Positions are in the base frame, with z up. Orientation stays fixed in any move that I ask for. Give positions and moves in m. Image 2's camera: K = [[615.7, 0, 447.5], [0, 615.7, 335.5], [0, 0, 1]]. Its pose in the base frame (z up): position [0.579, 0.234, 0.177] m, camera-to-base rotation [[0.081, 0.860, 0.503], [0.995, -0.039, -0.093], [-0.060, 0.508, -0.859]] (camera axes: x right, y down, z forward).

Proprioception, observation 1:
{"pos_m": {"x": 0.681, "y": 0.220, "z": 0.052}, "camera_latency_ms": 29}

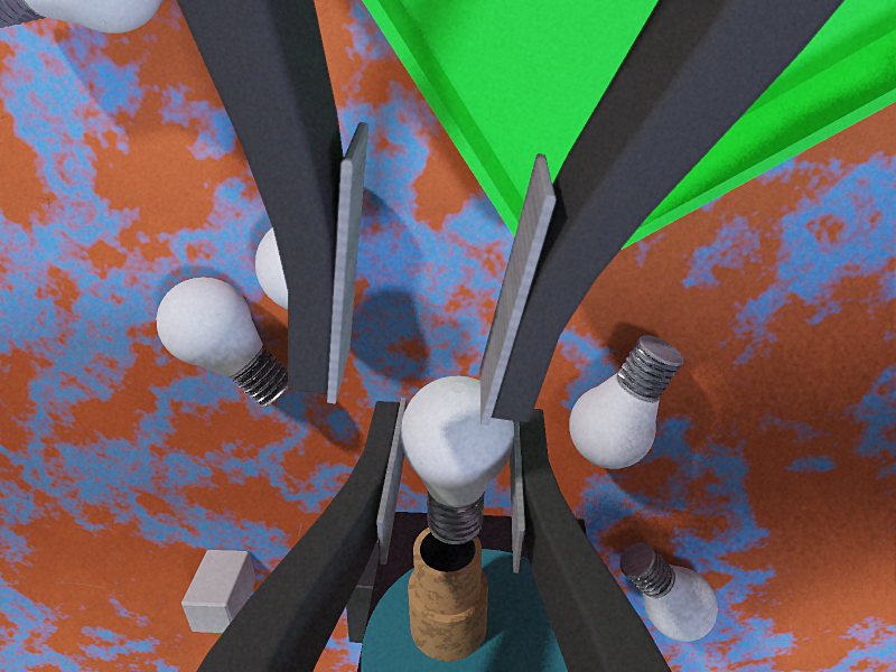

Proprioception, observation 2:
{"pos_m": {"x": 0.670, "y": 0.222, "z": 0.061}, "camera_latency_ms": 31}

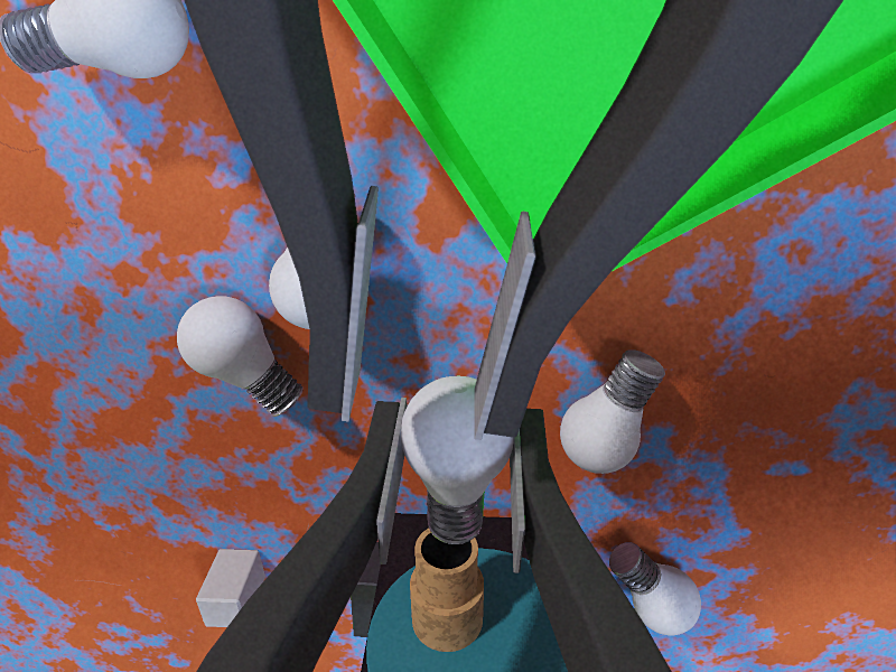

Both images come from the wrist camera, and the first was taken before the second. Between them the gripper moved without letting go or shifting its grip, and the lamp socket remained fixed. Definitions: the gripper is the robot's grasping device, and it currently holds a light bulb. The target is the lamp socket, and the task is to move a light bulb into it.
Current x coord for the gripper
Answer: 0.670 m
